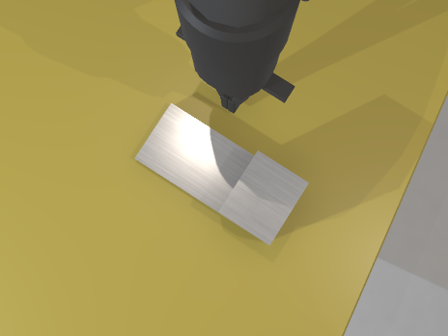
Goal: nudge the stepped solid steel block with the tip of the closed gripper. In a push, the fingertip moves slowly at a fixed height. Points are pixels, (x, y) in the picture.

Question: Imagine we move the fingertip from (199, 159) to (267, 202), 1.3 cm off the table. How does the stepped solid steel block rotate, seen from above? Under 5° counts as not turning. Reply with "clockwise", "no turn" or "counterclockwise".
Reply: no turn
